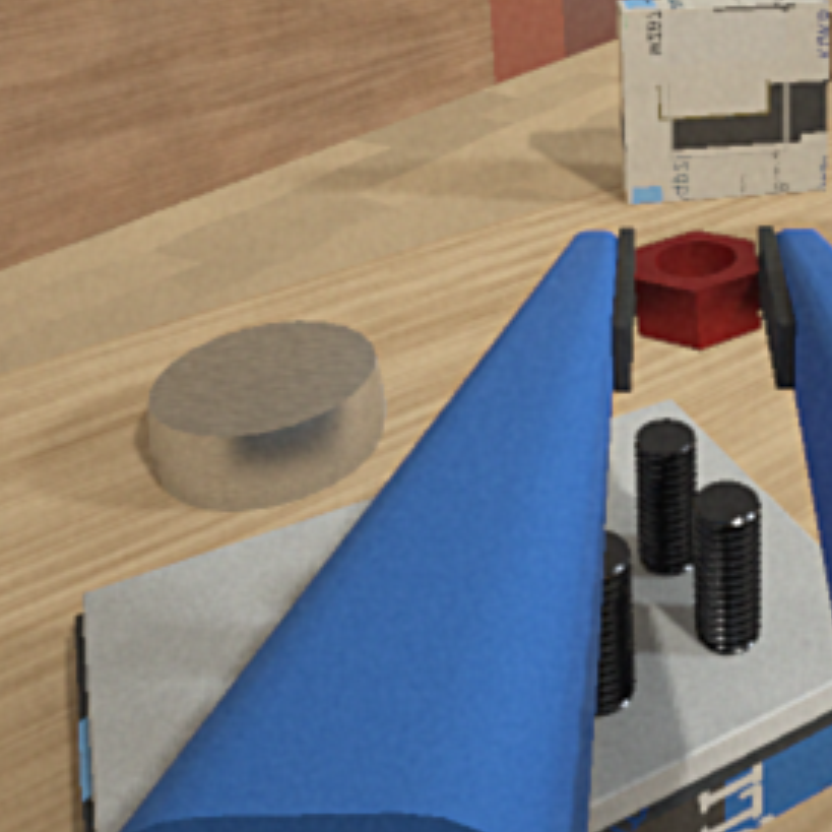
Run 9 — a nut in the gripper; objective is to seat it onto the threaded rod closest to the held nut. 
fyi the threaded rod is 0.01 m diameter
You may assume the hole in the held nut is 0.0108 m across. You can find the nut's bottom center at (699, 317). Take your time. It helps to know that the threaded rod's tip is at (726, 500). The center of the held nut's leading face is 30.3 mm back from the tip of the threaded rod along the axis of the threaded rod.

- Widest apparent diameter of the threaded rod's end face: 67 px
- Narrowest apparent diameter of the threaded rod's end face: 44 px
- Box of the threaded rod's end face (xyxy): [693, 479, 760, 522]
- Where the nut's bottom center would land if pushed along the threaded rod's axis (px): (702, 511)
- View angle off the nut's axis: 61.5°
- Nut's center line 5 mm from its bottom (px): (697, 282)

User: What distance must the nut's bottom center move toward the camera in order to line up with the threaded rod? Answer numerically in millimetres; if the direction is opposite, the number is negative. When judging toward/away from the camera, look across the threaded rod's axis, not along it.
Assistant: -2.4
